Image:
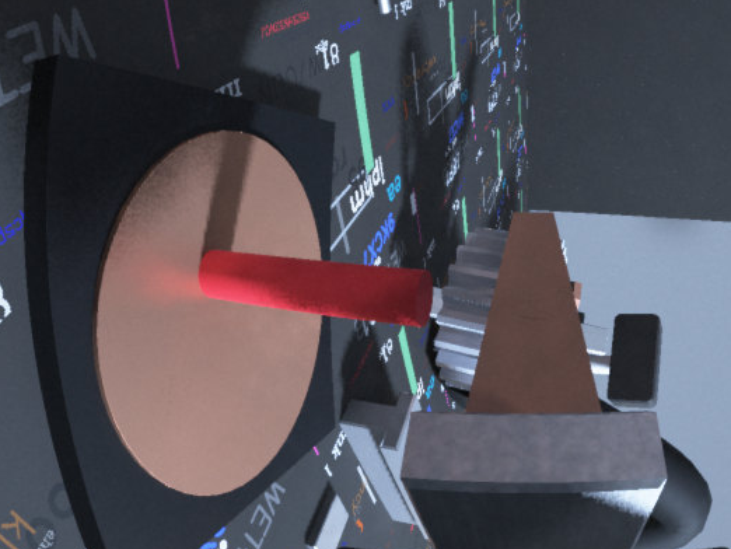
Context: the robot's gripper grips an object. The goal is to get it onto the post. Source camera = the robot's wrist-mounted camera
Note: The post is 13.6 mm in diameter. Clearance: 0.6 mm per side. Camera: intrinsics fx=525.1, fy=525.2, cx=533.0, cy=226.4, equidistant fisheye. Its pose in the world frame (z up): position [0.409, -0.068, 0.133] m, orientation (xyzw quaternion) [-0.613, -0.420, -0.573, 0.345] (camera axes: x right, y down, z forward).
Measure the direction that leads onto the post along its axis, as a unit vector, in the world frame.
[0.00, 0.00, -1.00]
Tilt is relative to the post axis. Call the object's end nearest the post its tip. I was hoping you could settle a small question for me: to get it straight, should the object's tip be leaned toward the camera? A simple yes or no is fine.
Yes
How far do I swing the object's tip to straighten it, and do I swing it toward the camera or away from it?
5°, toward the camera
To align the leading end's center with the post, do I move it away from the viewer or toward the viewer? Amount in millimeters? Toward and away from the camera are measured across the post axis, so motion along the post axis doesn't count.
away, 1 mm
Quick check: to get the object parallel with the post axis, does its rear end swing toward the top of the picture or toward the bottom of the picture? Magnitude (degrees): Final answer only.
up, 6 degrees
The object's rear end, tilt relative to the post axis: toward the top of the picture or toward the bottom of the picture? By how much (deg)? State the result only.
down, 6 degrees
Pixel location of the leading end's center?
(467, 306)
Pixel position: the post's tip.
(424, 298)
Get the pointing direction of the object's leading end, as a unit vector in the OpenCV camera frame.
[-0.97, -0.15, 0.21]
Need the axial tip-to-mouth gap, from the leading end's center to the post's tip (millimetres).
11 mm
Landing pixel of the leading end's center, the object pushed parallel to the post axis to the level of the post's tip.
(423, 302)
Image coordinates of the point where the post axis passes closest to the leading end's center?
(468, 302)
